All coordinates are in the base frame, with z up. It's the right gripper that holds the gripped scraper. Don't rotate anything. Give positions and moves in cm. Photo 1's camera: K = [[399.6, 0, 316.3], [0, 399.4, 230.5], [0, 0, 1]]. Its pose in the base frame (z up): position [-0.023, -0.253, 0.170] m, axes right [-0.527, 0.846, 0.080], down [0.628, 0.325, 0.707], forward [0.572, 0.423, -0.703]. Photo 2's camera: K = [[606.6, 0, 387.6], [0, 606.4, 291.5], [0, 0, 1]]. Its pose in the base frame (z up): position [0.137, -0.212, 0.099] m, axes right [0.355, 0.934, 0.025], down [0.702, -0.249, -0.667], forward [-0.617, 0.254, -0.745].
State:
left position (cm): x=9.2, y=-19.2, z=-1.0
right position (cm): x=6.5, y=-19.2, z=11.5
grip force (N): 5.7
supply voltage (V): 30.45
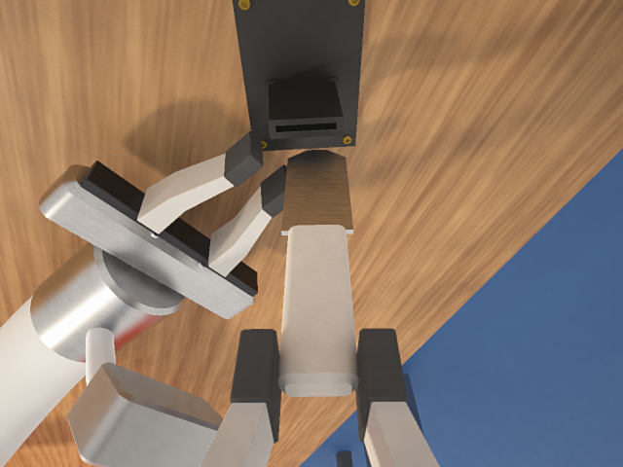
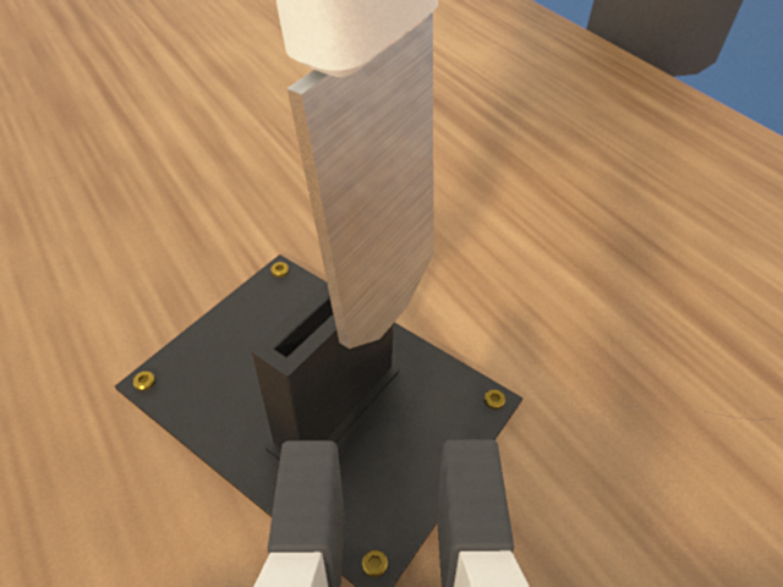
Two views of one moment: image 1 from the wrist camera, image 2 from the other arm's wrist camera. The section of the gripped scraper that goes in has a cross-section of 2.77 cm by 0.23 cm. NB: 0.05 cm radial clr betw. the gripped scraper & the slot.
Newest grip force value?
5.7 N
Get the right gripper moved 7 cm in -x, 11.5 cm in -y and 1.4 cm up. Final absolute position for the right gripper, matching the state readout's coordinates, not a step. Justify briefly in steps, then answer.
Now at x=6.5, y=-19.2, z=11.5
Move by x=-7.0, y=-11.5, z=1.4
x: 6.5 - 7.0 = -0.5
y: -19.2 - 11.5 = -30.7
z: 11.5 + 1.4 = 12.9
So: x=-0.5, y=-30.7, z=12.9
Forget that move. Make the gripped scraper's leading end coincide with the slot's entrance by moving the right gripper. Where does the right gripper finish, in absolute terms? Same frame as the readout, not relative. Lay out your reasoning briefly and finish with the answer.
Now at x=6.5, y=-19.2, z=11.5
Move by x=-0.8, y=-1.1, z=-0.1
x: 6.5 - 0.8 = 5.7
y: -19.2 - 1.1 = -20.3
z: 11.5 - 0.1 = 11.4
So: x=5.7, y=-20.3, z=11.4
